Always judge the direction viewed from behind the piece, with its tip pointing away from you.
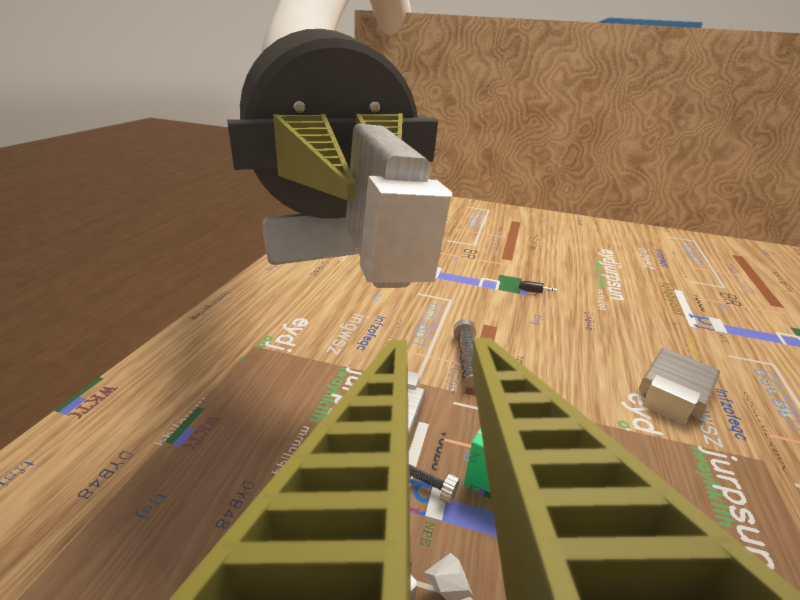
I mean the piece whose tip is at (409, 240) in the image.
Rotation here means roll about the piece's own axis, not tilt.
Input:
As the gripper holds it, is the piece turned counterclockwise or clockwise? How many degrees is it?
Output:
Counterclockwise, 5°

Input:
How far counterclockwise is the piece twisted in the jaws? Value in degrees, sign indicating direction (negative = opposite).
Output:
5
